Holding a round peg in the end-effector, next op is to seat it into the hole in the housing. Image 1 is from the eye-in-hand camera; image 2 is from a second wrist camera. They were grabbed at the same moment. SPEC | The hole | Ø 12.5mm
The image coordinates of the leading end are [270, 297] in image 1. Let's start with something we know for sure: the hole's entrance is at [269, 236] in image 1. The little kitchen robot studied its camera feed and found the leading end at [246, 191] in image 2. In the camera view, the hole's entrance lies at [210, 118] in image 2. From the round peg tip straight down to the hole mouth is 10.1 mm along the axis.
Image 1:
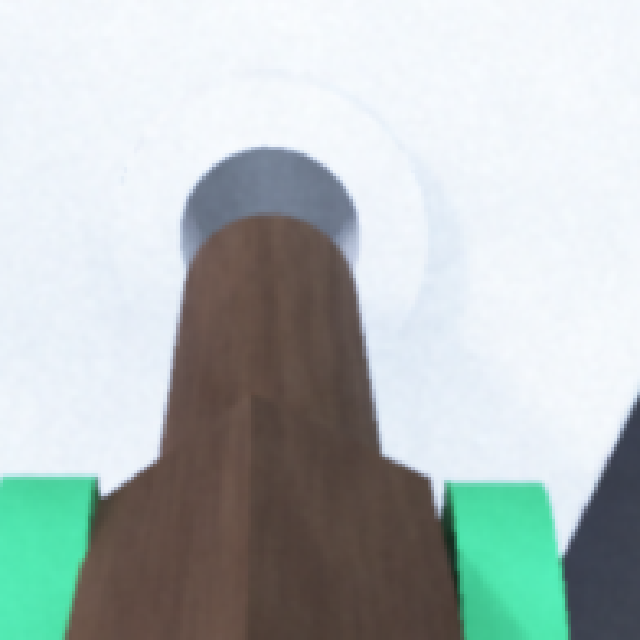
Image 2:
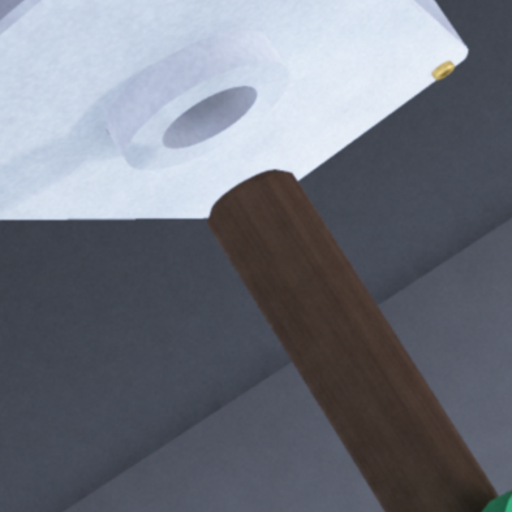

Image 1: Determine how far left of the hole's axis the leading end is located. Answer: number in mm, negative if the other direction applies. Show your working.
Leading end at [270, 297], hole at [269, 236]
Gap along the axis ≈ 10.1 mm
Pushed straight in, it lands at [269, 258]
Its miss has a component of 0.1 px right
Scale that way ≈ 14.63 px/mm
Offset = 0.1 / 14.63 = 0.0 mm
Answer: 0.0
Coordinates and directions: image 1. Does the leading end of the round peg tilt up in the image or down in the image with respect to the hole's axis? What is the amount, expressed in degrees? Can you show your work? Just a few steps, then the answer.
Leading end at [270, 297]
50 mm back along its center line: [270, 612]
If it were straight, that would be at [270, 612]
The difference has a component of 0.0 px up in the image
At about 23.75 px/mm, that's 0.0 / 23.75 = 0.0 mm
Its tail end leans asin(0.0 / 50) = 0° that way
Answer: 0°
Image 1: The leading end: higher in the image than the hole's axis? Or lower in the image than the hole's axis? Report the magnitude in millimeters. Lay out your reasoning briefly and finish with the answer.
Leading end at [270, 297], hole at [269, 236]
Gap along the axis ≈ 10.1 mm
Pushed straight in, it lands at [269, 258]
Its miss has a component of 21.9 px down in the image
Scale that way ≈ 14.56 px/mm
Offset = 21.9 / 14.56 = 1.5 mm
Answer: 1.5 mm lower
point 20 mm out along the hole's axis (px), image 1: [270, 316]
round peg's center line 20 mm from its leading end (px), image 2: [339, 339]
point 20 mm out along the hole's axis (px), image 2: [300, 260]
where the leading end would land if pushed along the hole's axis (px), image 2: [201, 120]
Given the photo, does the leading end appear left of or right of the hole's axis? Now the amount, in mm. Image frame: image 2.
1.1 mm left
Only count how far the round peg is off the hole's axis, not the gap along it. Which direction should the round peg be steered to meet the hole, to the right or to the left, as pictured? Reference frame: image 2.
It should be steered to the right.
